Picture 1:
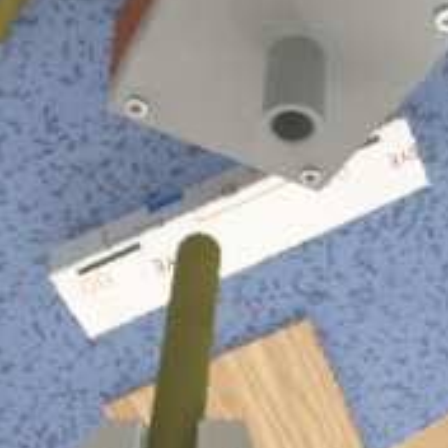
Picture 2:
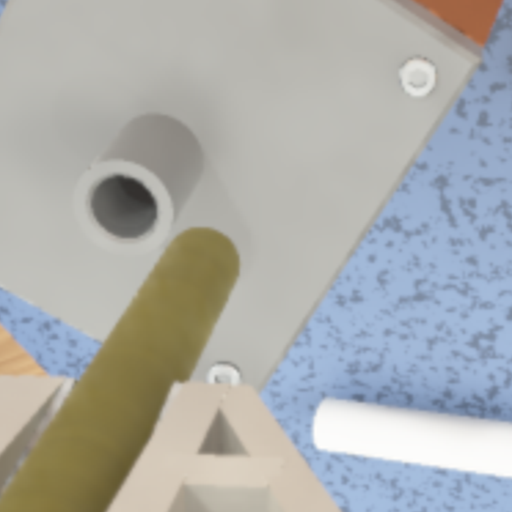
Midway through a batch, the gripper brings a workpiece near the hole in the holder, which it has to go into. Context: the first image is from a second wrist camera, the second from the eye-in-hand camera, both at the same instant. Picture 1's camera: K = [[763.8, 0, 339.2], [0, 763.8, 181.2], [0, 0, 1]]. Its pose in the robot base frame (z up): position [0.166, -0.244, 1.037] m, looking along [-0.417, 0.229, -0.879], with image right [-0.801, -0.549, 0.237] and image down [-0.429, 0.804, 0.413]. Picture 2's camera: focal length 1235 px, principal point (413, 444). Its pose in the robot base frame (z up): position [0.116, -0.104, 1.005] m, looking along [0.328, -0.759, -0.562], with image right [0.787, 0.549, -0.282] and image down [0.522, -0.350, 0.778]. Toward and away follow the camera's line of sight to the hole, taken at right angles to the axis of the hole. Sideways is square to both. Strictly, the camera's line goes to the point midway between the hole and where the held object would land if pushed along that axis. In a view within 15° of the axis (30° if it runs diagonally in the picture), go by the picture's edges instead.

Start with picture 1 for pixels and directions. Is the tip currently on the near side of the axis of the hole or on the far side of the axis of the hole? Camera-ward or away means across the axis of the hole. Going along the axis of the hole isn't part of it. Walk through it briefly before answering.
Picture 1: tip at (201, 236), hole at (292, 128)
Picture 2: tip at (209, 252), hole at (123, 208)
Let g be the gap along the axis, d the offset away from picture 1's camera, and s the offset to the right in picture 1
s ≈ -12.9 mm
In picture 1 it looks 17.7 mm out along the axis: 0.7 g + 0.71 d + 0.05 s = 17.7
In picture 2 it looks -1.4 mm out along the axis: 0.42 g - 0.8 d + 0.43 s = -1.4
Solving: g = 20.5 mm, d = 5.6 mm
So: far side

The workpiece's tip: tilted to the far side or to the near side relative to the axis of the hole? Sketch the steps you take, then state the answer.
Tip at (201, 236)
30 mm back along its center line: (177, 423)
If it were straight, that would be at (174, 419)
The difference has a component of 3.9 px to the far side
At about 3.2 px/mm, that's 3.9 / 3.2 = 1.2 mm
Its back end leans asin(1.2 / 30) = 2° that way, so its tip points to the near side
So: near side

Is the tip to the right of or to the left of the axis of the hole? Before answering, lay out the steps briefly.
Tip at (201, 236), hole at (292, 128)
Gap along the axis ≈ 20.4 mm
Pushed straight in, it lands at (215, 143)
Its miss has a component of 75.2 px left
Scale that way ≈ 5.83 px/mm
Offset = 75.2 / 5.83 = 12.9 mm
So: left

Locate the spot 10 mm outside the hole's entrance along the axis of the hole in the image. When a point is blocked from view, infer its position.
(289, 171)

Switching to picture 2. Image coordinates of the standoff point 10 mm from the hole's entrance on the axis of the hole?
(99, 241)

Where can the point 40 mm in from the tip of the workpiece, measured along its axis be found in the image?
(95, 452)

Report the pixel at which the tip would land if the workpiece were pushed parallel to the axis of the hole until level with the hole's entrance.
(243, 182)
